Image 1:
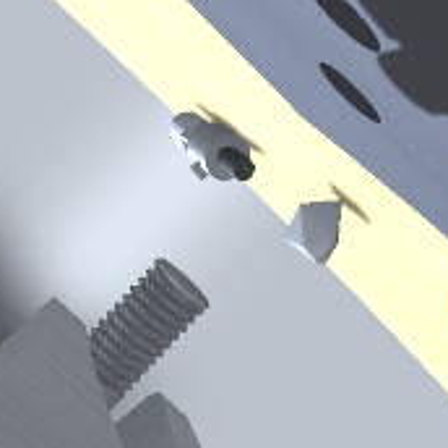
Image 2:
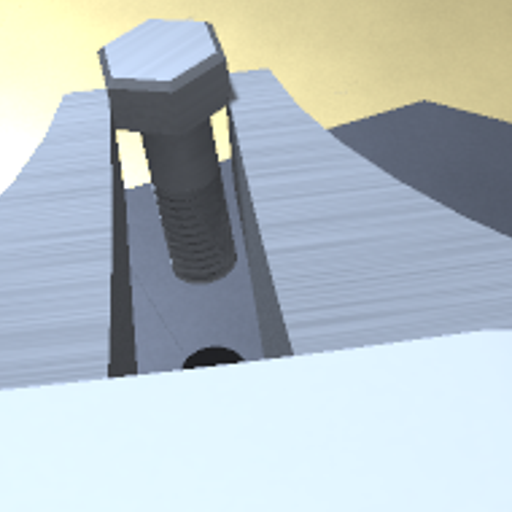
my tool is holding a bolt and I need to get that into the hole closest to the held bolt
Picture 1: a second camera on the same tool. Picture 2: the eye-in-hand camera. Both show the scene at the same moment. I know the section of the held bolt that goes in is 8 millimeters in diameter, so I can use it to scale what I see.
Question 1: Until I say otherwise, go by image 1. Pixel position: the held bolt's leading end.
[184, 281]

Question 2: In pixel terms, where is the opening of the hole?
[349, 92]

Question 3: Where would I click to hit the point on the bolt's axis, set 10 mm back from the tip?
[122, 346]

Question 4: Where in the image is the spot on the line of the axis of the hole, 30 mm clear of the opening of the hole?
[162, 282]

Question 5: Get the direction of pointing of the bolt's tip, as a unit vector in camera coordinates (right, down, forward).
[0.66, -0.69, -0.31]

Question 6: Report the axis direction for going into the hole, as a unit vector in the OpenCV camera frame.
[0.69, -0.70, -0.18]

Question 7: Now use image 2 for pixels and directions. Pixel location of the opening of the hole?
[214, 373]

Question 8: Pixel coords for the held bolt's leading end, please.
[204, 262]

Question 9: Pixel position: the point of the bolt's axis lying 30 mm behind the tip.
[159, 50]

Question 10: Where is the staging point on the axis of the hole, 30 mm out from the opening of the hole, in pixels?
[198, 225]

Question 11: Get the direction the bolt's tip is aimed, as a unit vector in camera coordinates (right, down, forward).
[0.18, 0.77, 0.61]

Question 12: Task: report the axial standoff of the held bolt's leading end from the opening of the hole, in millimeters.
28 mm

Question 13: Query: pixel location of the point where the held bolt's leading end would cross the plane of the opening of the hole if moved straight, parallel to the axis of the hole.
[218, 399]

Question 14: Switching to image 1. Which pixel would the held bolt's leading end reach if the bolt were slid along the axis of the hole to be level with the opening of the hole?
[365, 98]

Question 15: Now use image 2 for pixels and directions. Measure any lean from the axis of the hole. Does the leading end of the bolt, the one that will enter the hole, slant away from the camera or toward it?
toward

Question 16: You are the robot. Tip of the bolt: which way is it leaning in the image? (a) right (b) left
a

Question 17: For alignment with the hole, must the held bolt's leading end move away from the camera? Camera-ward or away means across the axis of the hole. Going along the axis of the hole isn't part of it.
Yes

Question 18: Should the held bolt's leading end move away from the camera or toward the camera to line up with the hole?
Away

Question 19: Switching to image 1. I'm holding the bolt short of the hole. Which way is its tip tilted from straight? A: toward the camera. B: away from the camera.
A

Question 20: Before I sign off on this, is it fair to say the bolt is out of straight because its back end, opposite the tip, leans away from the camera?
Yes
